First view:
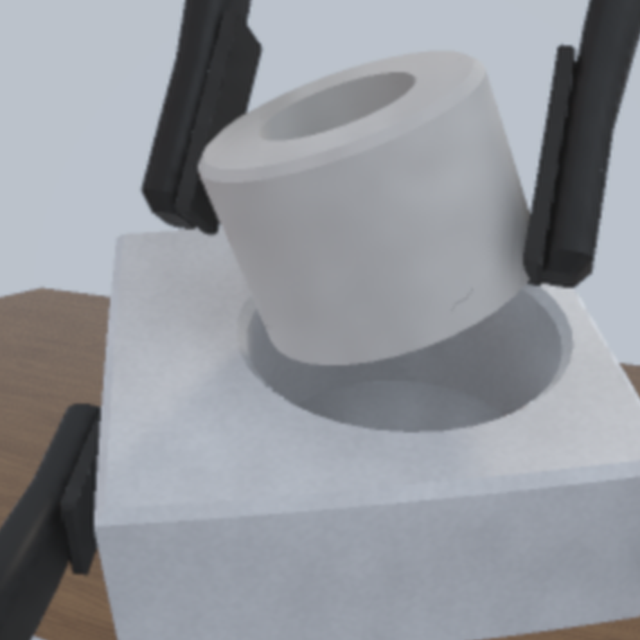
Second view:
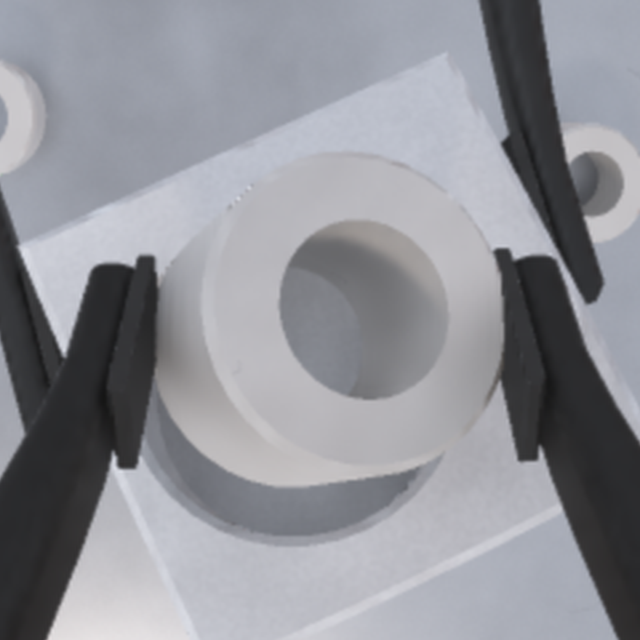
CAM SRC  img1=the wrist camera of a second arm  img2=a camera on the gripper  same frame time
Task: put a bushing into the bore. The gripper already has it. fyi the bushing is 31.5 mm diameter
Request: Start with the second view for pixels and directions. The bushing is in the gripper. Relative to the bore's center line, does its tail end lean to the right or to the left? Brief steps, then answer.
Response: Leading end at (289, 343)
20 mm back along its center line: (359, 311)
If it were straight, that would be at (283, 309)
The difference has a component of 76.1 px to the right
At about 10.58 px/mm, that's 76.1 / 10.58 = 7.2 mm
Its tail end leans asin(7.2 / 20) = 21° that way, so its leading end points to the left
Final answer: Right
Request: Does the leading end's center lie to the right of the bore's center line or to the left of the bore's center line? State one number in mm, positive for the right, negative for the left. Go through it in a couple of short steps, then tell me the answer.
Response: Leading end at (289, 343), bore at (292, 375)
Gap along the axis ≈ 7.1 mm
Pushed straight in, it lands at (291, 353)
Its miss has a component of 0.3 px to the left
Scale that way ≈ 8.72 px/mm
Offset = 0.3 / 8.72 = 0.0 mm
Final answer: 0.0
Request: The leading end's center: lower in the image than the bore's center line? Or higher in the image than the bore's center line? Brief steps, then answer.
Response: Leading end at (289, 343), bore at (292, 375)
Gap along the axis ≈ 7.1 mm
Pushed straight in, it lands at (291, 353)
Its miss has a component of 22.1 px toward the top of the picture
Scale that way ≈ 8.59 px/mm
Offset = 22.1 / 8.59 = 2.6 mm
Final answer: Higher
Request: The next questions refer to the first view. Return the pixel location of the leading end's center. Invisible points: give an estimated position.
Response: (402, 284)
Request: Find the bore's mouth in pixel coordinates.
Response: (405, 325)
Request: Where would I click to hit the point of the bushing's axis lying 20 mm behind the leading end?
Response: (342, 119)
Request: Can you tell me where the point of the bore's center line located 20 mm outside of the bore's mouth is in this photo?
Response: (412, 169)
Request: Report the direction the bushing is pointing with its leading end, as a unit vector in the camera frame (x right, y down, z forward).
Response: [0.32, 0.85, 0.42]
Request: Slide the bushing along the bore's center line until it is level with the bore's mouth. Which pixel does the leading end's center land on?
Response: (399, 337)
